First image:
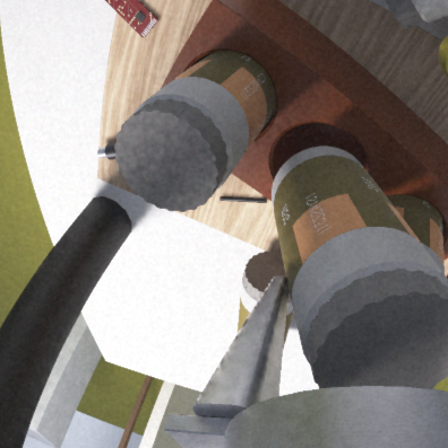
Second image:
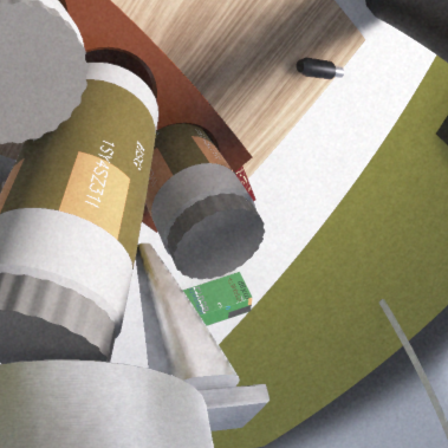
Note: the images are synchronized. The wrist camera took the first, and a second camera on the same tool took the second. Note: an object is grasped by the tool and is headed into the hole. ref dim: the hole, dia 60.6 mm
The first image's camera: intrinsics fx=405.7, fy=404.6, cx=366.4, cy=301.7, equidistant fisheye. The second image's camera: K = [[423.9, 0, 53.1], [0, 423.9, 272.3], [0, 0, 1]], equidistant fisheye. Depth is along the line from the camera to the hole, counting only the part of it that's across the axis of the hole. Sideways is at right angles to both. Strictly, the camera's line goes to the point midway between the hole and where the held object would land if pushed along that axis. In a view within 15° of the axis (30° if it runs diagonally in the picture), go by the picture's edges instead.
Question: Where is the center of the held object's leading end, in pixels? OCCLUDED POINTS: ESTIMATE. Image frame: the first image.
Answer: [320, 191]

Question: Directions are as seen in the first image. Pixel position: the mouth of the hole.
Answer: [318, 167]

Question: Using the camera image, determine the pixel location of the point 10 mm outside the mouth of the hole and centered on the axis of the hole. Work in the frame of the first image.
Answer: [315, 176]

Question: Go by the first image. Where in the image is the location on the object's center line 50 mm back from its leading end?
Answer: [338, 232]

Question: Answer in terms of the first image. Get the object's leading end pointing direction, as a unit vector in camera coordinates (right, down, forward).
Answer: [-0.27, -0.62, 0.74]

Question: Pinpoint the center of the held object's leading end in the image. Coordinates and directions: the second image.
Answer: [103, 108]

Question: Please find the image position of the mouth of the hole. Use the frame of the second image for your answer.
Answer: [102, 100]

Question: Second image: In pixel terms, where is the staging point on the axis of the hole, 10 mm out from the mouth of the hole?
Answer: [106, 107]

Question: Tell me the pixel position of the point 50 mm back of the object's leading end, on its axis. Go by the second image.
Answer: [83, 172]

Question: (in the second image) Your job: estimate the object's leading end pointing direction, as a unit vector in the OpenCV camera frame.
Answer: [0.25, -0.82, 0.51]

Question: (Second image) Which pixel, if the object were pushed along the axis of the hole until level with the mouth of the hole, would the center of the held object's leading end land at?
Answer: [95, 92]

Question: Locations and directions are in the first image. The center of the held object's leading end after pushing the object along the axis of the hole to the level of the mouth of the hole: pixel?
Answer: [326, 174]

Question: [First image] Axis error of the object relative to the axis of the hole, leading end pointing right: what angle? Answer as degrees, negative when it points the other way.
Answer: -17

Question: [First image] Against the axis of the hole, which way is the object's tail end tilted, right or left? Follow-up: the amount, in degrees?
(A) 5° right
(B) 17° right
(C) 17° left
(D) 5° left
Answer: B

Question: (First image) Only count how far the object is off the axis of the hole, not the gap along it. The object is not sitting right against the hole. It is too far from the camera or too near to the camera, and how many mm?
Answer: Too far from the camera, by 2.7 mm.

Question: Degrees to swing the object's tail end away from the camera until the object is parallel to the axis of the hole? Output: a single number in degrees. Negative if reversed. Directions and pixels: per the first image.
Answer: 17
